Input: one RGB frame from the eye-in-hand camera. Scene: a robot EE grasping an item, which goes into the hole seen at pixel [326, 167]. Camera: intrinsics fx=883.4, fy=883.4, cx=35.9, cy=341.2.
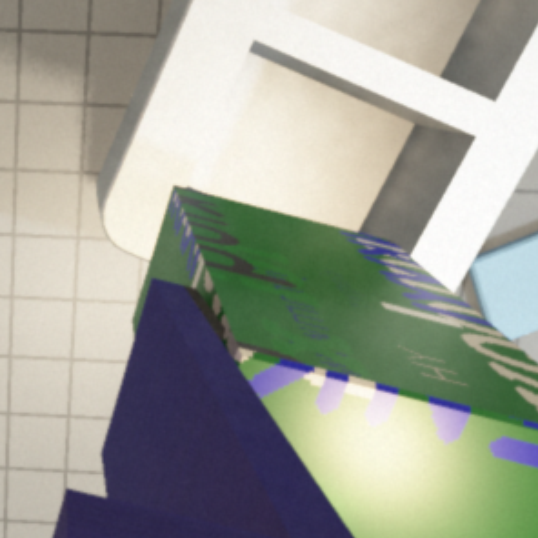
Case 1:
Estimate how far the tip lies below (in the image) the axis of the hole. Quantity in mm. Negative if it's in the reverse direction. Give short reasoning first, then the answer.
Tip at [258, 280], hole at [326, 167]
Gap along the axis ≈ 2.7 mm
Pushed straight in, it lands at [254, 276]
Its miss has a component of 110.2 px down in the image
Scale that way ≈ 6.13 px/mm
Offset = 110.2 / 6.13 = 18.0 mm
So: +18.0

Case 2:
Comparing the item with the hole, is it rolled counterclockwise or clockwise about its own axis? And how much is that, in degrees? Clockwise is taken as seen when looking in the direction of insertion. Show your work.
Across its tip, its midline runs from [236, 342] to [281, 214]
Matched to the hole, that would run from [227, 339] to [290, 218]
So it's rolled about 8° counterclockwise
So: counterclockwise, 8°

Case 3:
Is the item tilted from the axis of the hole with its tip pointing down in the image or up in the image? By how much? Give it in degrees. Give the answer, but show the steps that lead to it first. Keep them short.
Tip at [258, 280]
50 mm back along its center line: [334, 417]
If it were straight, that would be at [349, 391]
The difference has a component of 26.7 px down in the image
At about 8.51 px/mm, that's 26.7 / 8.51 = 3.1 mm
Its back end leans asin(3.1 / 50) = 4° that way, so its tip points up in the image
So: up, 4°

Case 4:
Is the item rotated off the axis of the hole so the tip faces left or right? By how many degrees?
right, 1°
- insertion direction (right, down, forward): [0.04, -0.31, 0.95]
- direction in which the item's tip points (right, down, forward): [0.06, -0.37, 0.93]
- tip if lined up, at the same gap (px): [331, 169]
